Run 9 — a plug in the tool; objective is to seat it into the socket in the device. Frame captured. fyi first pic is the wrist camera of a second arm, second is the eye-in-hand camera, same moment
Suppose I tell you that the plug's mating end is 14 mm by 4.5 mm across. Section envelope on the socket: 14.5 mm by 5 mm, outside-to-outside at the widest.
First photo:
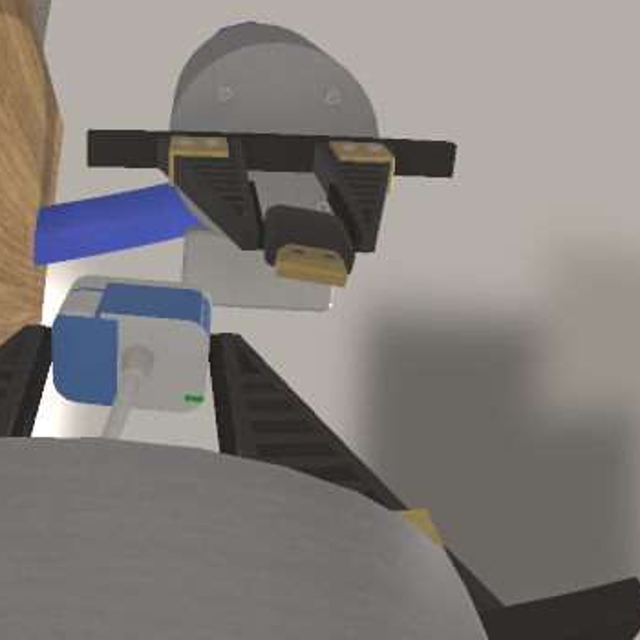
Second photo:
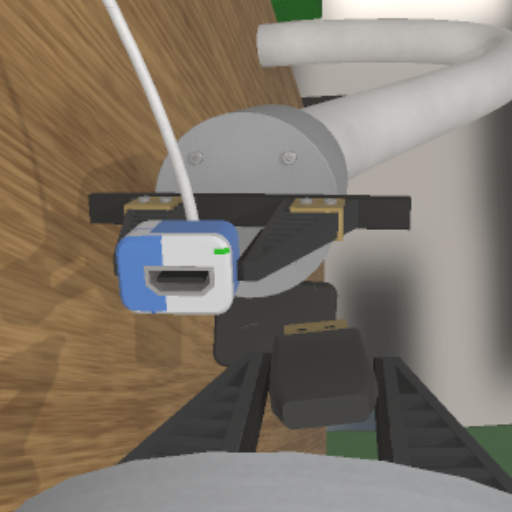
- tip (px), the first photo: (313, 271)
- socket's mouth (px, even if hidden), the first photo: (148, 317)
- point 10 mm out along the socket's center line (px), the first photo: (153, 295)
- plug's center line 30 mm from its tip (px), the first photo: (303, 228)
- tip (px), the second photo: (315, 331)
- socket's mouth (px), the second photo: (179, 281)
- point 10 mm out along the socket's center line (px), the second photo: (169, 296)
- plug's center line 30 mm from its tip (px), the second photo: (323, 389)
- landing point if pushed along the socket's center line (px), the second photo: (315, 323)
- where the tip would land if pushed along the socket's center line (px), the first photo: (316, 281)

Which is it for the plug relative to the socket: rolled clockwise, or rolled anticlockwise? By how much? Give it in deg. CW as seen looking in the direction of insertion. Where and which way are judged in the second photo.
anticlockwise, 5.0°

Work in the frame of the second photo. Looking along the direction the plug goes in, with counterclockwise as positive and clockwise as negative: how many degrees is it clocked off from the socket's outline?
5.0°

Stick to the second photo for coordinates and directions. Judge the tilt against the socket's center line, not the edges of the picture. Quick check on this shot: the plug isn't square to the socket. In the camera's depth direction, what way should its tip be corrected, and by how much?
Toward the camera, 3.9°

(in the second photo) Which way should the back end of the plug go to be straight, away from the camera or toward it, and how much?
Away from the camera, 3.9 degrees.
